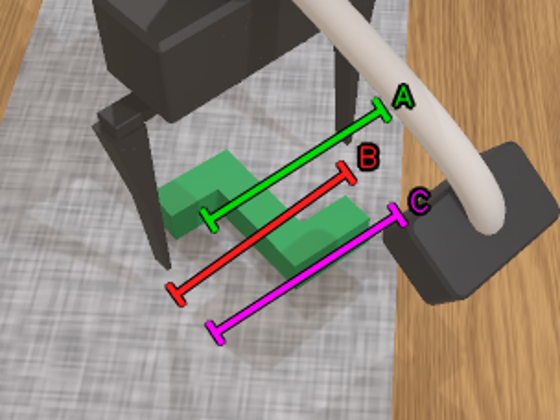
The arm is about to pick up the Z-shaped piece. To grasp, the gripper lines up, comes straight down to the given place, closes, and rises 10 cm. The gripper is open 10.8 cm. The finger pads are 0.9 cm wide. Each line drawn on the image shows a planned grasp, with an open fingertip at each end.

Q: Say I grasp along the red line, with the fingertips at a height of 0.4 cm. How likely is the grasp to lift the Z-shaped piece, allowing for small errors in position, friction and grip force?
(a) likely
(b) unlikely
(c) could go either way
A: a
